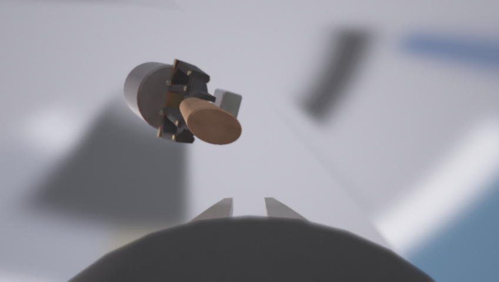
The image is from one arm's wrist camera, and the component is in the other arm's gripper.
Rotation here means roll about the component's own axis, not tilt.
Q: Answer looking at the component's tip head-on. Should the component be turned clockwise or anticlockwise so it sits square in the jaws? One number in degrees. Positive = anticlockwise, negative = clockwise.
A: +3
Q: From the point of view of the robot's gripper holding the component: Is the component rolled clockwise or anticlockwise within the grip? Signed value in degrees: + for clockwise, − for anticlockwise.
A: -3
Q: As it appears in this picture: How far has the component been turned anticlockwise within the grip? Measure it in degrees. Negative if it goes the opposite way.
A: -3
